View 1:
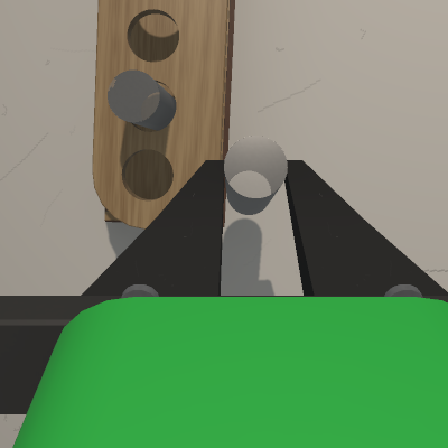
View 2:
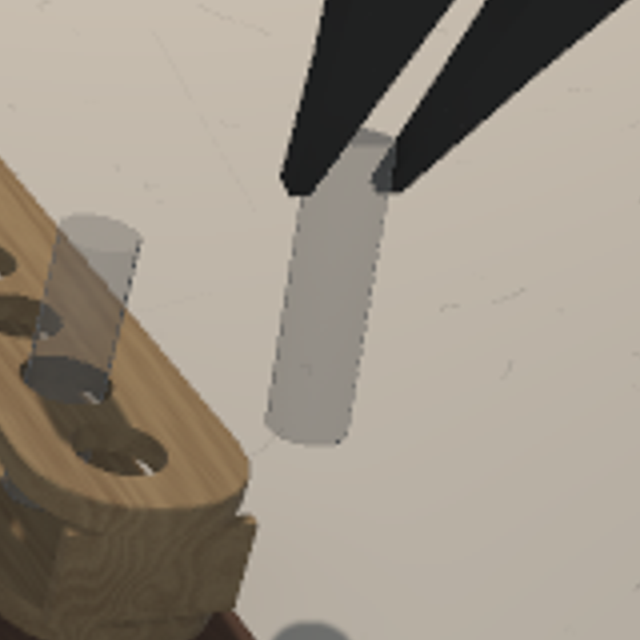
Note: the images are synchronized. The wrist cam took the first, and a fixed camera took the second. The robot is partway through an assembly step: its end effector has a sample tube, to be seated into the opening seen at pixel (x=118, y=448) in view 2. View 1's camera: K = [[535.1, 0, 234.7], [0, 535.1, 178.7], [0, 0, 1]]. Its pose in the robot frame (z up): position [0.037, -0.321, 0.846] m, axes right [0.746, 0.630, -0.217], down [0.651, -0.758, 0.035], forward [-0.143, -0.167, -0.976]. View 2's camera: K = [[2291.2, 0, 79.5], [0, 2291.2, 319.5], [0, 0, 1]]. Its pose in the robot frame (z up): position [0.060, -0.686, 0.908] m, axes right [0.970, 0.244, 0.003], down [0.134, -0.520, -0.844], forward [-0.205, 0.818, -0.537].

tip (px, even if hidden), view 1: (248, 193)
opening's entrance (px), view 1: (147, 175)
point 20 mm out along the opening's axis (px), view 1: (136, 177)
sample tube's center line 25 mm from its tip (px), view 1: (251, 183)
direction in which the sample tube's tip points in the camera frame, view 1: [0.00, 0.14, 0.99]
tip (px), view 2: (305, 432)
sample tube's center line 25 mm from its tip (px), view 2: (327, 299)
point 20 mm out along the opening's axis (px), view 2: (143, 349)
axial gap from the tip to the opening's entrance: 0.0043 m
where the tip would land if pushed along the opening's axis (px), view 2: (299, 452)
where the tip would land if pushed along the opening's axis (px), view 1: (248, 192)
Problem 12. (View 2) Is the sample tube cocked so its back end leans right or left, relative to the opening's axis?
left
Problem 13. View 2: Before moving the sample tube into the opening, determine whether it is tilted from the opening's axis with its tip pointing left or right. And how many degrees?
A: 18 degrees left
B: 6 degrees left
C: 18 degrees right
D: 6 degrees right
D
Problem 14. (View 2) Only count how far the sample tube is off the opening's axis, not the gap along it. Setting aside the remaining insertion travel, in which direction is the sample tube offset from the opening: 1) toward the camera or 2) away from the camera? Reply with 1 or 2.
2
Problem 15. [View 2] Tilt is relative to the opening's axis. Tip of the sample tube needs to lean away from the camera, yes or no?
Yes
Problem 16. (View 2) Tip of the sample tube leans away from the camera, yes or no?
No
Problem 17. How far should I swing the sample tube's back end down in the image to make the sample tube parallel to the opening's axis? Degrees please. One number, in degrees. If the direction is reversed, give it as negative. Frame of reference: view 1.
11
